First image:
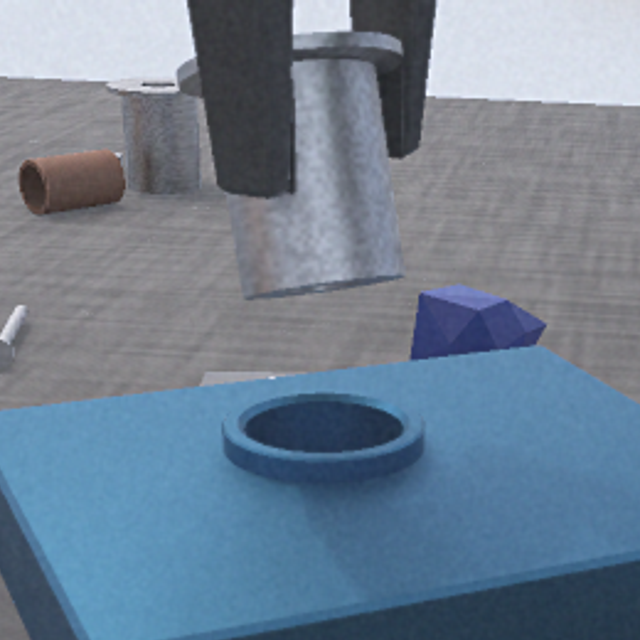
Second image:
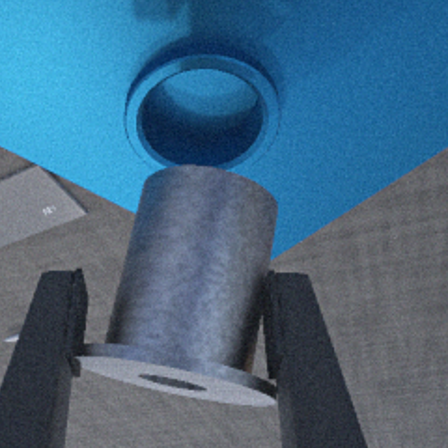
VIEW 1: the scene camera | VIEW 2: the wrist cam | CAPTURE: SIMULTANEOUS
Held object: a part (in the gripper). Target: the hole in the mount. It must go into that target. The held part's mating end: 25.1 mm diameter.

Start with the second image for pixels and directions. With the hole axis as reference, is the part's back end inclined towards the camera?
No
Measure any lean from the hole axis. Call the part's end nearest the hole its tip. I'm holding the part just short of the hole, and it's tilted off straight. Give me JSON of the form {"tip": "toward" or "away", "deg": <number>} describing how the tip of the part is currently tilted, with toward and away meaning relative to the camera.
{"tip": "toward", "deg": 16.0}
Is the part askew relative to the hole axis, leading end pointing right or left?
Right
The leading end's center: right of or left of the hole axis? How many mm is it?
Right, 1 mm
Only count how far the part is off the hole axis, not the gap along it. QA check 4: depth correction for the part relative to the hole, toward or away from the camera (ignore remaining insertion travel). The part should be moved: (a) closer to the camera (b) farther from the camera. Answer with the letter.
b
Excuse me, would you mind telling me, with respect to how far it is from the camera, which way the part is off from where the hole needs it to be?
Too near the camera
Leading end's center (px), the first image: (324, 287)
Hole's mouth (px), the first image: (324, 421)
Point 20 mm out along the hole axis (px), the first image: (322, 299)
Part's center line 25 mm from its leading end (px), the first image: (298, 119)
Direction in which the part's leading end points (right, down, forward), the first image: [0.14, 0.98, 0.15]
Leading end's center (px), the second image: (209, 202)
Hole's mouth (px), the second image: (201, 126)
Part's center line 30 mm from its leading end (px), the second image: (176, 361)
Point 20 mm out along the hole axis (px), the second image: (204, 197)
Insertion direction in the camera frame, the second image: [0.01, -0.82, 0.57]
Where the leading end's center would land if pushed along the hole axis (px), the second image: (206, 122)
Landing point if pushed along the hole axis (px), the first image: (326, 424)
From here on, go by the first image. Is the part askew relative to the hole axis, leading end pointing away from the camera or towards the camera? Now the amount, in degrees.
Towards, 18.5°
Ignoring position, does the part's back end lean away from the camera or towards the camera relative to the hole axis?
Away
